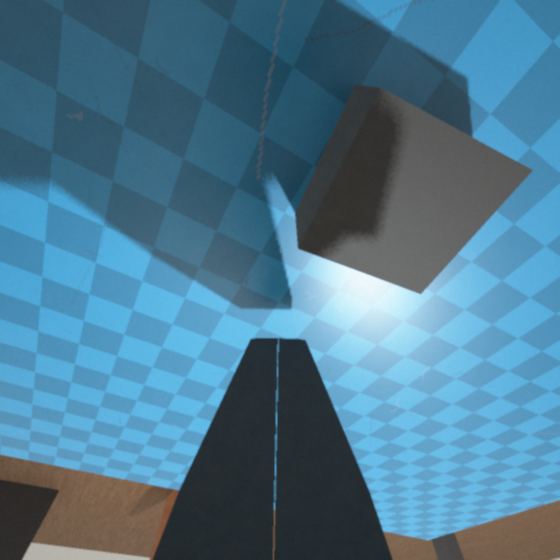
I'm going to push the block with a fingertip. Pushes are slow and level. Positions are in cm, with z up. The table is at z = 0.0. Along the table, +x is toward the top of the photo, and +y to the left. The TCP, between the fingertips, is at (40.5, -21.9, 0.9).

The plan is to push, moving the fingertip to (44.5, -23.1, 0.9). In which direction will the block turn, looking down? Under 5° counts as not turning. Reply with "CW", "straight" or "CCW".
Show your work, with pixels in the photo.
The push goes from (278, 341) to (334, 214).
In the photo, it goes mostly up.
The center of mass is at (389, 196).
The push's line passes left of the center of mass.
Pushing up, left of the center of mass, turns it clockwise.
Answer: CW
